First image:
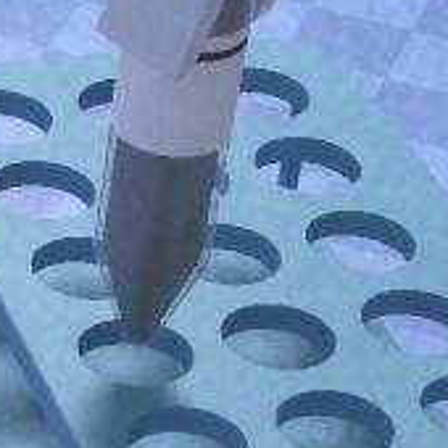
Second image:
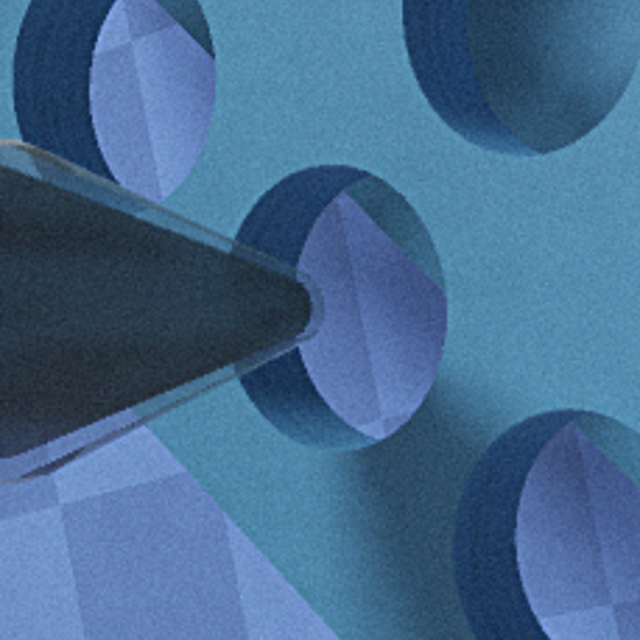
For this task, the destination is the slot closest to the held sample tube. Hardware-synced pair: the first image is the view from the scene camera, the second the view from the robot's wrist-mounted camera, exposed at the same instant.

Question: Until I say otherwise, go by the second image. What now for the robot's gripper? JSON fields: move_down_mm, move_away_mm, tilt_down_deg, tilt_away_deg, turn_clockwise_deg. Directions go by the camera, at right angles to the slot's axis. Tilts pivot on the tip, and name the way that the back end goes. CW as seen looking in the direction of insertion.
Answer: {"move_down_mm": 0.1, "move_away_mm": -0.1, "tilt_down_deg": 0, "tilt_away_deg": 0, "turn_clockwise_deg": 0}
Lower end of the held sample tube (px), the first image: [137, 339]
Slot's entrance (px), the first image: [135, 351]
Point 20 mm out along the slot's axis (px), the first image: [149, 266]
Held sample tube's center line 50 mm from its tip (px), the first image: [172, 117]
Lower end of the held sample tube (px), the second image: [297, 307]
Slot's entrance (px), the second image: [331, 308]
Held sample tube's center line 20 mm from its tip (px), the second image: [12, 311]
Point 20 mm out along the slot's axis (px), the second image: [61, 311]
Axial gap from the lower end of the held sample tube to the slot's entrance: 2.9 mm
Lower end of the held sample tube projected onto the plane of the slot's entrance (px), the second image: [331, 306]
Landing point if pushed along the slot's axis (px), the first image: [135, 351]
